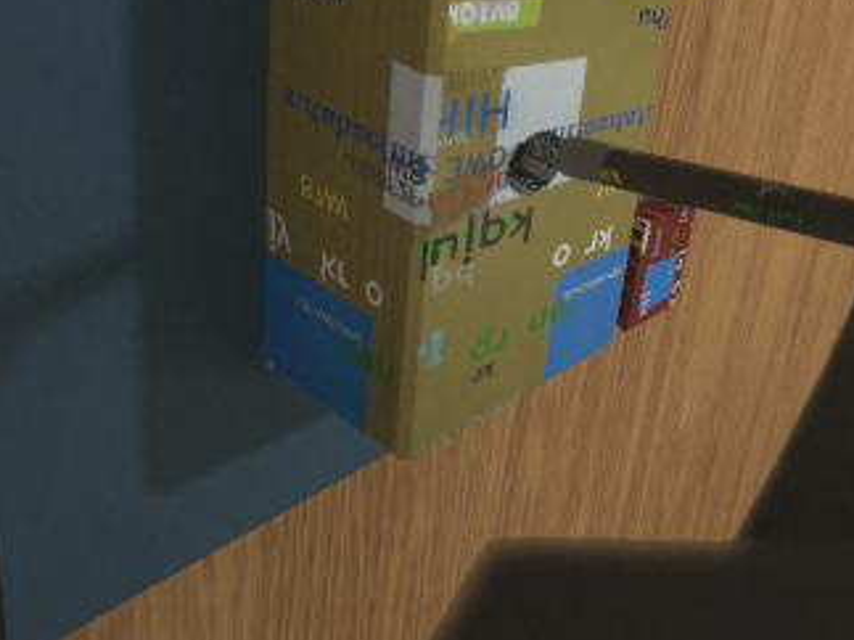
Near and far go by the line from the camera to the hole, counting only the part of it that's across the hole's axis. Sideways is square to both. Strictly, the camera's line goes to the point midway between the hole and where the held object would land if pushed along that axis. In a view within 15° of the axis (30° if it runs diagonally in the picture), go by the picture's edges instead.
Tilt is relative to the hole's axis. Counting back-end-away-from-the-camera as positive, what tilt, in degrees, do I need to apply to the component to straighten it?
9 degrees

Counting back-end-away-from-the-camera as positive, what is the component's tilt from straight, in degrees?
-9 degrees

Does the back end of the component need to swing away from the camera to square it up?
Yes

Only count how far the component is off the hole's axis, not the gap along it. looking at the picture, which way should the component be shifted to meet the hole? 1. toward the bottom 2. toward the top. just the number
1

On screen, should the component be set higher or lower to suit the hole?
lower

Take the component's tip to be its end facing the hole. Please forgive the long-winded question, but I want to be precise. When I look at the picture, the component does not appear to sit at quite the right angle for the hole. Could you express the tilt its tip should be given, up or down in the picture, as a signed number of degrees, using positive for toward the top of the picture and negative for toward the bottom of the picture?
+9°

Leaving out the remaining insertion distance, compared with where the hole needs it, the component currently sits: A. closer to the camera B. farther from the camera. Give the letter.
A
